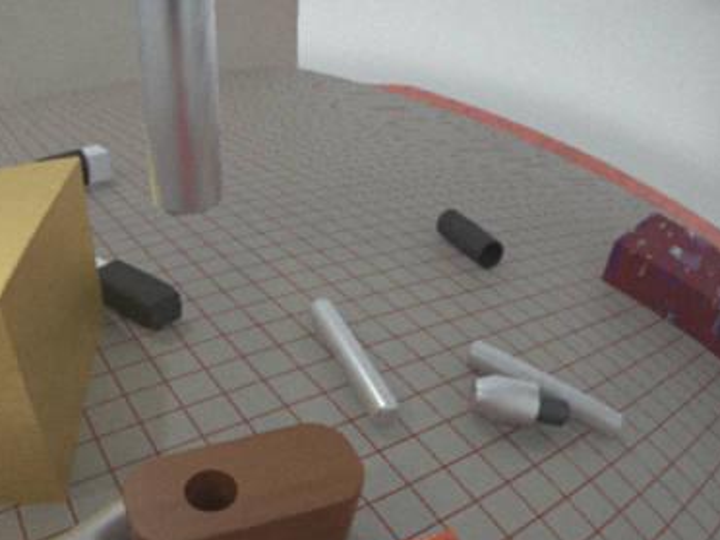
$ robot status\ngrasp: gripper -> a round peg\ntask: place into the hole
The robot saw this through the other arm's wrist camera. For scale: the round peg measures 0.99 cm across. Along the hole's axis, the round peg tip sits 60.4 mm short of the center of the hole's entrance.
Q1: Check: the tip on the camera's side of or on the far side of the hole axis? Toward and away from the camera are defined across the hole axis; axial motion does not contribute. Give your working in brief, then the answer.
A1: Tip at (188, 205), hole at (211, 490)
Gap along the axis ≈ 60.4 mm
Pushed straight in, it lands at (205, 480)
Its miss has a component of 10.0 px away from the camera
Scale that way ≈ 3.66 px/mm
Offset = 10.0 / 3.66 = 2.7 mm
Final answer: Far side
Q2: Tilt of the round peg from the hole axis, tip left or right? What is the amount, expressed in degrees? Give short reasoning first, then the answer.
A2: Tip at (188, 205)
20 mm back along its center line: (178, 68)
If it were straight, that would be at (180, 68)
The difference has a component of 2.2 px left
At about 7.94 px/mm, that's 2.2 / 7.94 = 0.3 mm
Its tail end leans asin(0.3 / 20) = 1° that way, so its tip points right
Final answer: Right, 1°
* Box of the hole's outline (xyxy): [183, 469, 238, 512]
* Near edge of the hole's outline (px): (212, 512)
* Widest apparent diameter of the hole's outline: 55 px
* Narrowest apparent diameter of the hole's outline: 42 px
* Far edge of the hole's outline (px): (209, 469)
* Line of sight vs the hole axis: 39°
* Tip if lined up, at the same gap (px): (197, 211)
